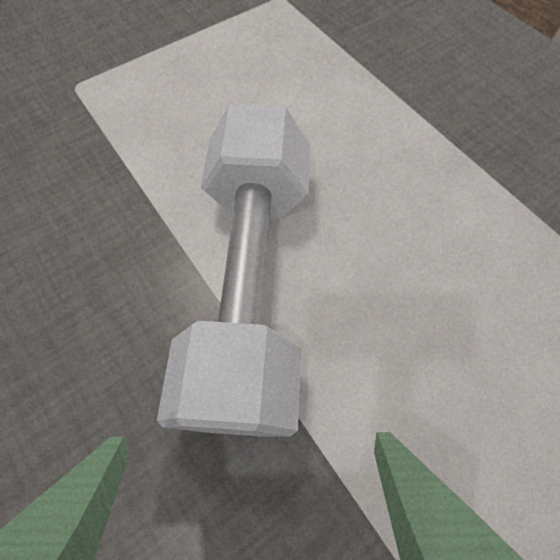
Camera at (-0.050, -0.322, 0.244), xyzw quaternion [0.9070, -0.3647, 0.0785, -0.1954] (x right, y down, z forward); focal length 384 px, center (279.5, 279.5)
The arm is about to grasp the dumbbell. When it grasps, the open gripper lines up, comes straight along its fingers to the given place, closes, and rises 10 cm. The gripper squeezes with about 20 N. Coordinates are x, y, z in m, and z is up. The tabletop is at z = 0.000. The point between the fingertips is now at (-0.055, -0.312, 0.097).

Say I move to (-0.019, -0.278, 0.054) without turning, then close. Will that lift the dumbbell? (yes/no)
no

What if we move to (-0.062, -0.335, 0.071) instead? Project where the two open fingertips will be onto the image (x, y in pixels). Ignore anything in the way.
(170, 507) and (392, 503)

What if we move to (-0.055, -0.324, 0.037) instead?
(185, 466) and (365, 463)

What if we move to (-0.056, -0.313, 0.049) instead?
(162, 450) and (349, 447)

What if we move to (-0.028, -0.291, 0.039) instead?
(186, 377) and (351, 374)

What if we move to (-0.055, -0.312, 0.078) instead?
(145, 446) and (363, 442)

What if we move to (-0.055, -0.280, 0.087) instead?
(90, 382) and (307, 378)

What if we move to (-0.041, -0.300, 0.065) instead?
(162, 403) and (356, 399)
